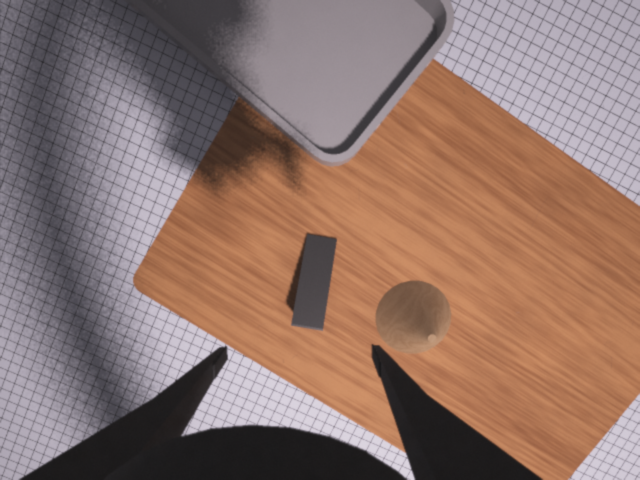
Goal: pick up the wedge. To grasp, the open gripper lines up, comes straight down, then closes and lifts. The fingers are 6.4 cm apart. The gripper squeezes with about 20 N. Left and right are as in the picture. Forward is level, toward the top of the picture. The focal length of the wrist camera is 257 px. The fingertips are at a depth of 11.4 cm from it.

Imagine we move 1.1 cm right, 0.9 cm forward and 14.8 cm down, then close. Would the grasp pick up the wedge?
Yes

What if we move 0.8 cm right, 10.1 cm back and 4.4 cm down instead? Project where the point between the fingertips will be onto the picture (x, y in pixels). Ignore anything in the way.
(319, 462)

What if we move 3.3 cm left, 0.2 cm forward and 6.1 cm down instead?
(258, 301)

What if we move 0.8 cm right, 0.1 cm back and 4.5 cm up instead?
(315, 444)

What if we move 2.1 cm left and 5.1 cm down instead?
(273, 309)

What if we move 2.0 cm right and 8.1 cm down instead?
(334, 294)

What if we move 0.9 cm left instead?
(279, 351)

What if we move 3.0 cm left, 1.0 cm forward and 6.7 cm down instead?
(264, 286)
